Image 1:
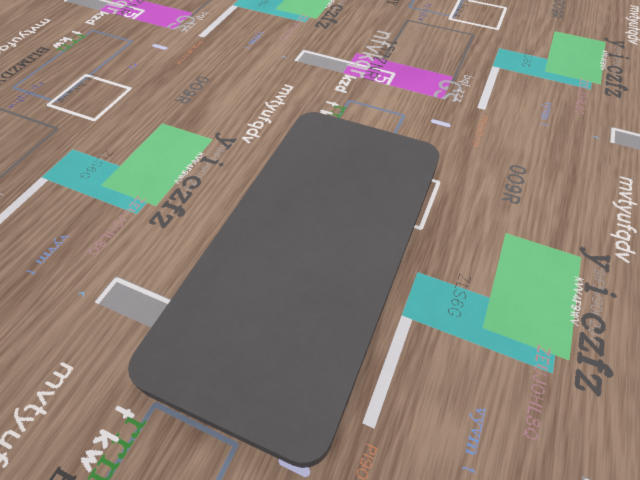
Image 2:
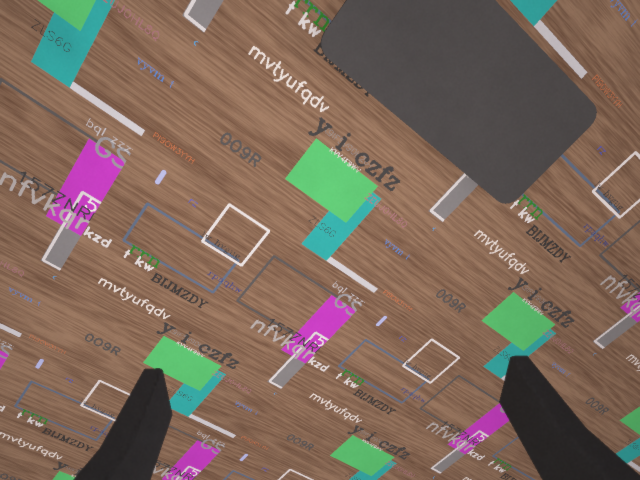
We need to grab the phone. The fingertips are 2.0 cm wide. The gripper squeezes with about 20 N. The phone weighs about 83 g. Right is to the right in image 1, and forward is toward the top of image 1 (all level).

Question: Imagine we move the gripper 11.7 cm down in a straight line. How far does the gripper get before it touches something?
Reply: All the way
